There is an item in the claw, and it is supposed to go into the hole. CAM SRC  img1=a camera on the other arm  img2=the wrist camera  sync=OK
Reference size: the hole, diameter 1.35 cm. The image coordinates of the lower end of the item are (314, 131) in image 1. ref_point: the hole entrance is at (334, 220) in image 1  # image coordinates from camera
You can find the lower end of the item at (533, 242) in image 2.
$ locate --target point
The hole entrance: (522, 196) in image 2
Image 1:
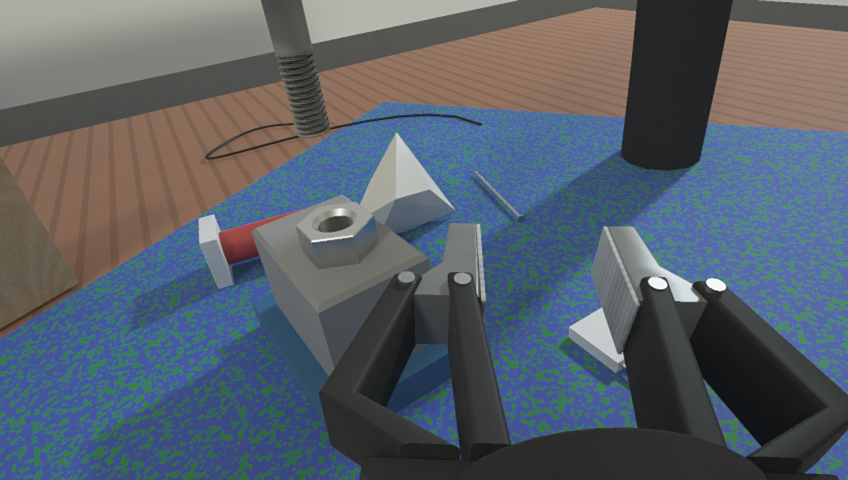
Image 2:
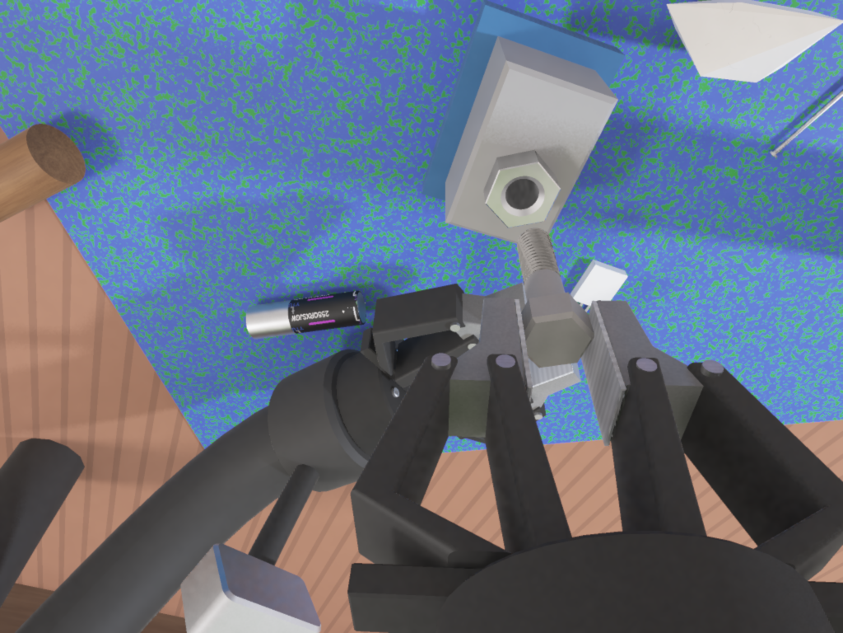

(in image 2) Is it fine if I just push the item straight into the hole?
Yes. It's lined up and straight, so guide it straight in.
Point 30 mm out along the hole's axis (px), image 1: (317, 146)
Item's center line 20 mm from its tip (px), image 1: (299, 72)
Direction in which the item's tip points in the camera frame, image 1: [0.11, 0.83, 0.55]
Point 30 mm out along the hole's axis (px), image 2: (531, 233)
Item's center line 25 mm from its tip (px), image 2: (542, 282)
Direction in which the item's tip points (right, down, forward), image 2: [0.05, -0.61, 0.79]
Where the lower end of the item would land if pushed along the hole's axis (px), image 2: (522, 197)
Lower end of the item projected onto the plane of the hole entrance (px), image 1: (335, 220)
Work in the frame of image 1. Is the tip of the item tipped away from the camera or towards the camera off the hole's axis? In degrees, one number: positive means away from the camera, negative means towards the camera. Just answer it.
0
